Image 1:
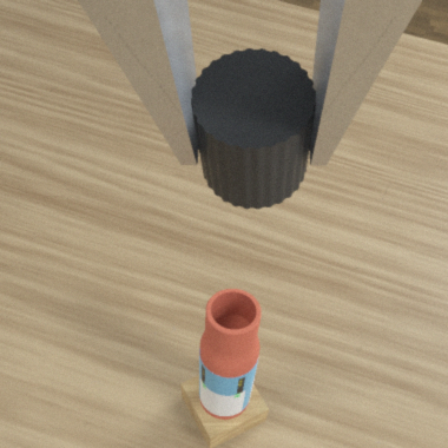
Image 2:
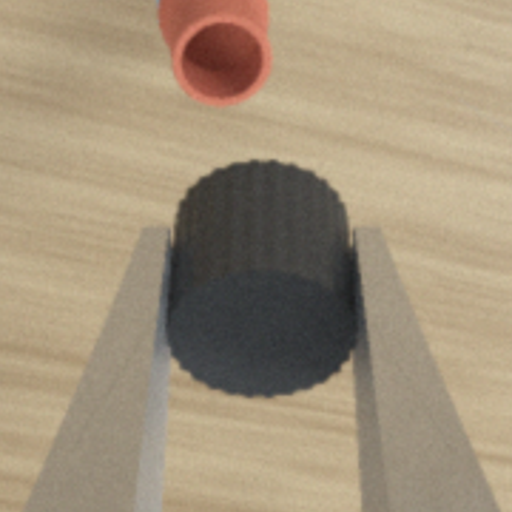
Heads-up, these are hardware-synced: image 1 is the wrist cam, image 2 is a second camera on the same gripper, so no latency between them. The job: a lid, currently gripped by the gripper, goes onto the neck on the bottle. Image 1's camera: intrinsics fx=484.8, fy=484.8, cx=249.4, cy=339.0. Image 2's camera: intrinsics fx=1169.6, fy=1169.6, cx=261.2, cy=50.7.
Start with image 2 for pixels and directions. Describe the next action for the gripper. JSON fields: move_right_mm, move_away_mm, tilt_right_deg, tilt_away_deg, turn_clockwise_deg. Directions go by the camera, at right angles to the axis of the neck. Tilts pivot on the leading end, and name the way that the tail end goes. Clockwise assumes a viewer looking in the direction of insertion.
{"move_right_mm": -1.2, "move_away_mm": -0.3, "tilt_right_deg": 8, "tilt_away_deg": -13, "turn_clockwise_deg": 0}
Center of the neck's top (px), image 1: (233, 310)
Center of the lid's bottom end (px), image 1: (254, 164)
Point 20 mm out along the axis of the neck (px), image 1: (237, 273)
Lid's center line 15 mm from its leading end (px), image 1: (253, 117)
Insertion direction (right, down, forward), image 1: [-0.09, 0.52, 0.85]
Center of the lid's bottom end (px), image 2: (261, 224)
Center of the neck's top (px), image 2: (222, 61)
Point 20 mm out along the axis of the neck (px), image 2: (230, 104)
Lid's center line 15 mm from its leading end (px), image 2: (261, 304)
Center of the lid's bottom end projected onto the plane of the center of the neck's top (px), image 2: (228, 61)
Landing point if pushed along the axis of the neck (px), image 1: (237, 310)

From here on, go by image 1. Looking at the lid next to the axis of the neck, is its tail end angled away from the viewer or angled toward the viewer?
Toward

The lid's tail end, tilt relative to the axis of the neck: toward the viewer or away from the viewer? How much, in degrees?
14° toward
